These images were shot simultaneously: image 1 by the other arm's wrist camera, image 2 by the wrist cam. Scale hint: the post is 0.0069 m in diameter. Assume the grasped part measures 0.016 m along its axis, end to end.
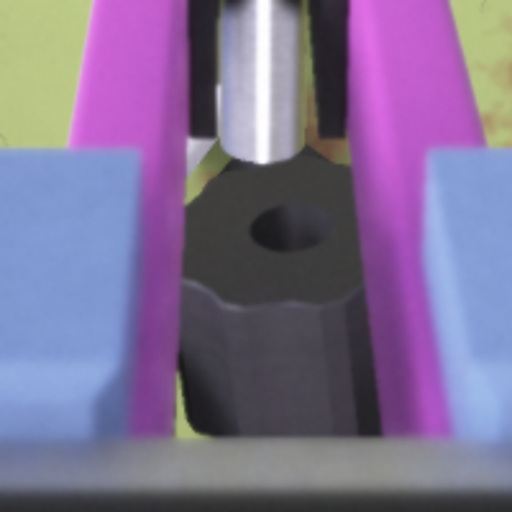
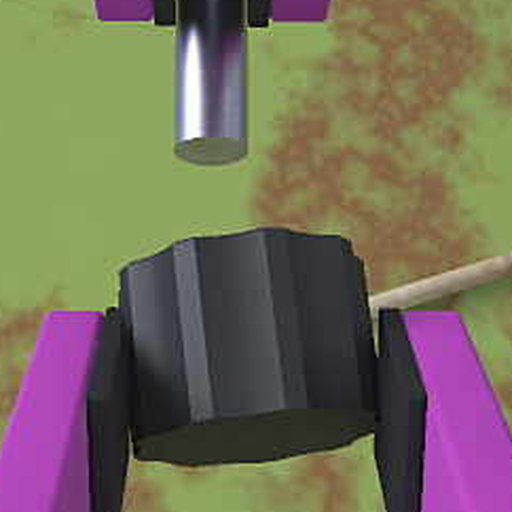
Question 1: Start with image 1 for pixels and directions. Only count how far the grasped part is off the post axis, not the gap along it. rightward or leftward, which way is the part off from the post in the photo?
rightward
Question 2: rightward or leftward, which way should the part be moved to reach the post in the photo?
leftward
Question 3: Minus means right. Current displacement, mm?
-3 mm
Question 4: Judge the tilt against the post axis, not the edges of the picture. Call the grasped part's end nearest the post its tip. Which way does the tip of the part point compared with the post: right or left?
Left
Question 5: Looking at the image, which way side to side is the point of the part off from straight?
Left
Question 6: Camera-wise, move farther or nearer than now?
Nearer
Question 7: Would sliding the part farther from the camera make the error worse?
Yes
